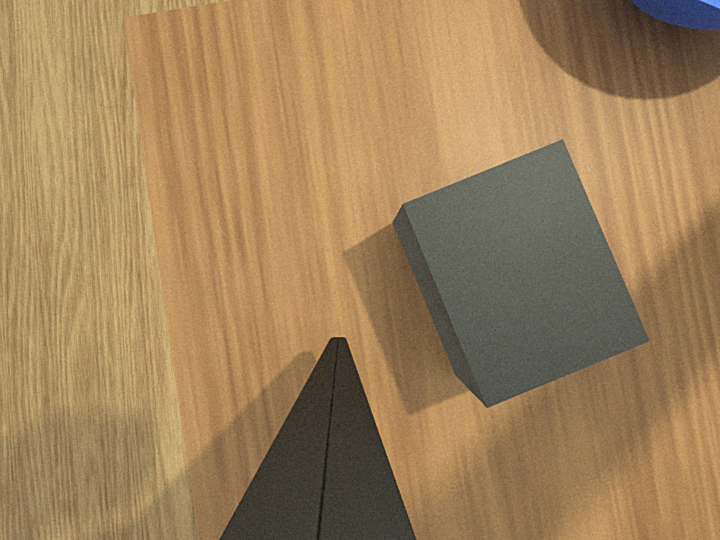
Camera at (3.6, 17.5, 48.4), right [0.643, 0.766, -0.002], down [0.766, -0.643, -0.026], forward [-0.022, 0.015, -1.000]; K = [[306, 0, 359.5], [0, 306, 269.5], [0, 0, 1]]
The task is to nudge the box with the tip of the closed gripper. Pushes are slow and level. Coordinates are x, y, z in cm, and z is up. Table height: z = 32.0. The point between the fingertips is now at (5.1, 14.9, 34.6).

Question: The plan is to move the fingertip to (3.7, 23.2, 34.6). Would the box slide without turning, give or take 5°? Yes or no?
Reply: No

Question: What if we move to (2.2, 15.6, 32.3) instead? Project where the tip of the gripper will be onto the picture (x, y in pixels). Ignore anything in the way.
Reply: (317, 280)

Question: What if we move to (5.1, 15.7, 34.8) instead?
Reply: (353, 329)

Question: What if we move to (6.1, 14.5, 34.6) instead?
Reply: (345, 363)

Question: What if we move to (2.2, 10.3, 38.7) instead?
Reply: (161, 391)

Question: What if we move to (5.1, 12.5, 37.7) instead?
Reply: (279, 404)
